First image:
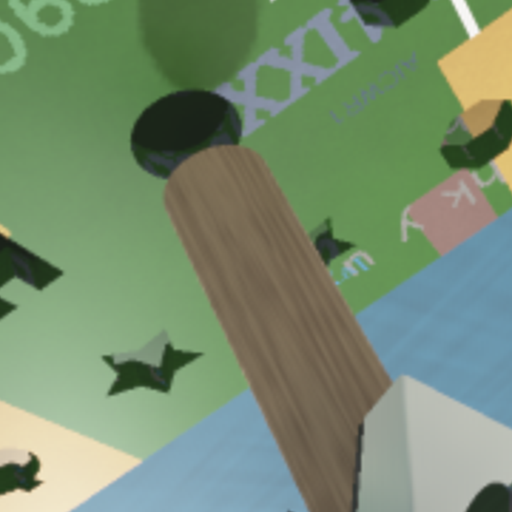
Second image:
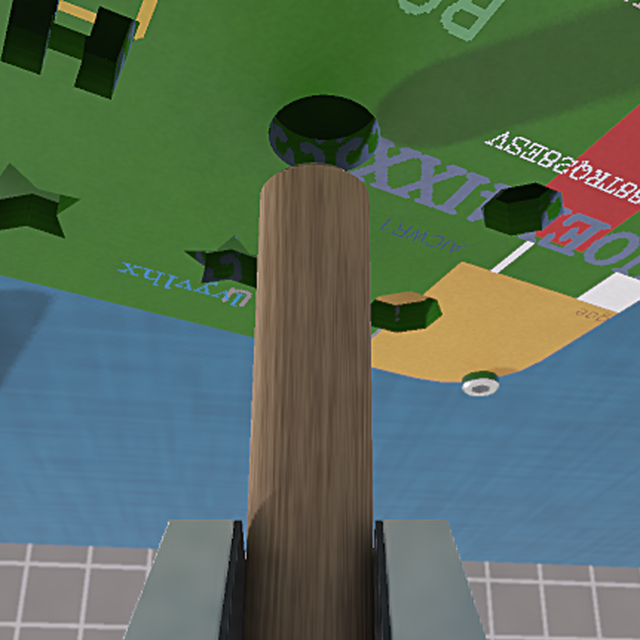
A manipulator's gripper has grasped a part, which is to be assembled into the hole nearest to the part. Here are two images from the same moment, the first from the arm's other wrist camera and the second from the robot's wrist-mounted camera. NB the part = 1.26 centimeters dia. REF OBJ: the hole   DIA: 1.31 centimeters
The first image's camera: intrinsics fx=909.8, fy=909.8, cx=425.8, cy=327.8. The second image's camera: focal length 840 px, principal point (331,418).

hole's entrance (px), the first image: (187,136)
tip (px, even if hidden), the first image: (213,180)
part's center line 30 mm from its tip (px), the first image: (318,380)
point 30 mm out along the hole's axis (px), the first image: (273,325)
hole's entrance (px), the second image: (324,136)
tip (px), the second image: (315,189)
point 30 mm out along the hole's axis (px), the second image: (322,365)
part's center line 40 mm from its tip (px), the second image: (310,527)
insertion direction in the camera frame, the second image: [0.00, -0.92, 0.40]
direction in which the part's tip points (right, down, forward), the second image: [0.00, -0.94, 0.35]
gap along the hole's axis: 6 mm
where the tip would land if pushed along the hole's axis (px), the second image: (315,148)
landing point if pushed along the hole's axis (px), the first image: (198,147)

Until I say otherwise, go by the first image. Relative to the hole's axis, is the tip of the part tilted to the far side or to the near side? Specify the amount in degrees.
near side, 3 degrees

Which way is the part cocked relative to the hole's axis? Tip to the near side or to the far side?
near side

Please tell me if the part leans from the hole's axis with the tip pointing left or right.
left

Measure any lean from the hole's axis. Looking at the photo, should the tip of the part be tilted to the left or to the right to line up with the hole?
To the right.

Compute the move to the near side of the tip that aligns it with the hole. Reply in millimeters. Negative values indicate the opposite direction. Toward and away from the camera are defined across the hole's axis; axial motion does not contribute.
2
